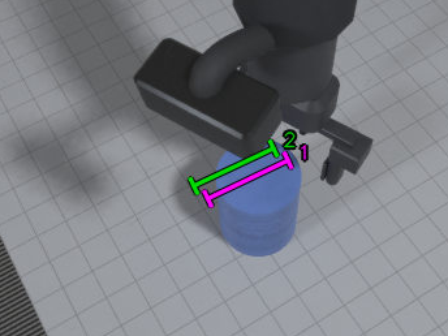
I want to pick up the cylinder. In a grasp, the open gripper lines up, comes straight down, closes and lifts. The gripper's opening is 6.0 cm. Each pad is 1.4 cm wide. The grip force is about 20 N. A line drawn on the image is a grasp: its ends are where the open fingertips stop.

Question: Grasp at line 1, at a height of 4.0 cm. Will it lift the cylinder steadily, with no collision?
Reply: Yes
